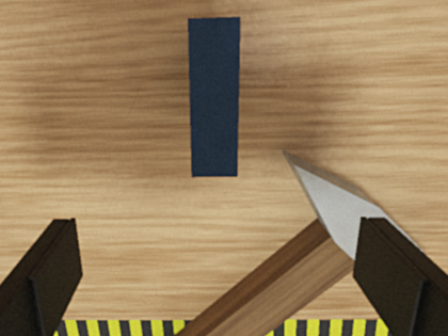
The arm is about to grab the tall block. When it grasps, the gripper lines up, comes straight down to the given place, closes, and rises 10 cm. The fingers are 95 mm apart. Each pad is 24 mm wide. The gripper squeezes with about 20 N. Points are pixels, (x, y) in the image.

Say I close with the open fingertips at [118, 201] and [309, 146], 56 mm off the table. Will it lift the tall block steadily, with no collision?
No.
